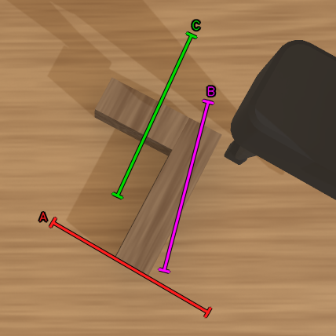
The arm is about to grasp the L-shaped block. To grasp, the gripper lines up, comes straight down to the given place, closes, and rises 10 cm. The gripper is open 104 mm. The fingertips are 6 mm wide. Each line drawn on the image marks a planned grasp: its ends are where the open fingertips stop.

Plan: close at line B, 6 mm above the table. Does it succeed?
No
